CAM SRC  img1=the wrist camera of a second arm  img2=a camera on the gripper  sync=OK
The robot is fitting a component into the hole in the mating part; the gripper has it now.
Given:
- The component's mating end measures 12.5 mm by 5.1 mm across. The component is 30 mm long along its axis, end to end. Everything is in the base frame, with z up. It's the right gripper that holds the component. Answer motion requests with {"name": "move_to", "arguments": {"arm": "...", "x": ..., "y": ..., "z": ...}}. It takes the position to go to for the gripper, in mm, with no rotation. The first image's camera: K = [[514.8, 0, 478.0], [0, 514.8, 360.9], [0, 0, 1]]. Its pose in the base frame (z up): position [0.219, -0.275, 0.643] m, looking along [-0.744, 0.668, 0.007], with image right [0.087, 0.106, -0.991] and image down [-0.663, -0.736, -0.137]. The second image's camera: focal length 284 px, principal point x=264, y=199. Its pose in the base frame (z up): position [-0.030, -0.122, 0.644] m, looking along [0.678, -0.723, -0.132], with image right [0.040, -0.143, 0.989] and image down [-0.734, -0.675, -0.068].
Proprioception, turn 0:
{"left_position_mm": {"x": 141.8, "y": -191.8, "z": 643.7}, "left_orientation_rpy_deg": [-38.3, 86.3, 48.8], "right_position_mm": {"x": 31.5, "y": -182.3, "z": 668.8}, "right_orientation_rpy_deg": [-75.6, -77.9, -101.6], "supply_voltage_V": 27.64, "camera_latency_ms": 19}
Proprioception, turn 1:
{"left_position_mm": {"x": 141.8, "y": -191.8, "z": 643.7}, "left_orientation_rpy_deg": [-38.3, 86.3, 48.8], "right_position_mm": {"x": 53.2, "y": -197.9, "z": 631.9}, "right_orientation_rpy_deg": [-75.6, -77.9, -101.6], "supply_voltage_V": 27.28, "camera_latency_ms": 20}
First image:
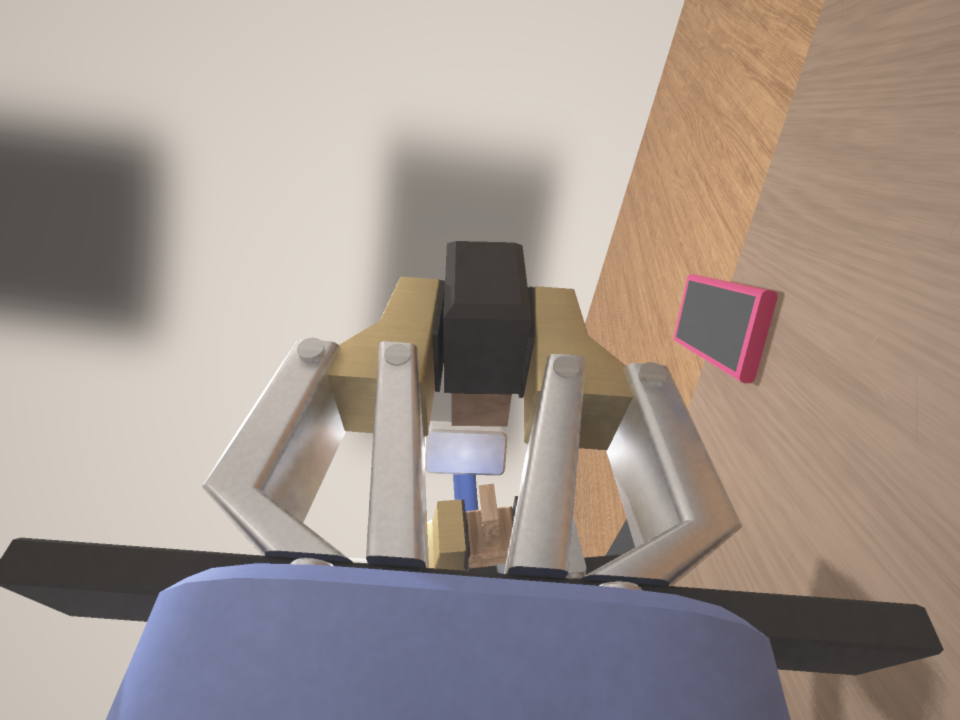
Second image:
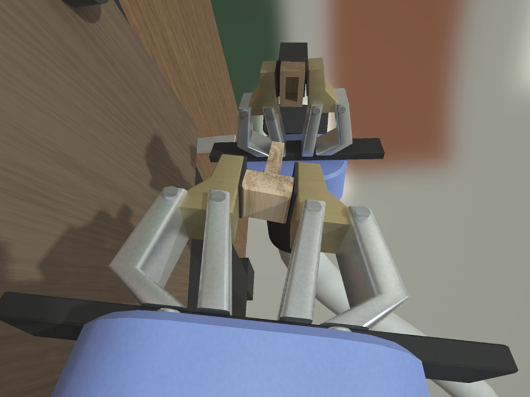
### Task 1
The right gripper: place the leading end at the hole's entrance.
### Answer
{"name": "move_to", "arguments": {"arm": "right", "x": 105.4, "y": -195.9, "z": 639.7}}
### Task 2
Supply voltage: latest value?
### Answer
27.28 V
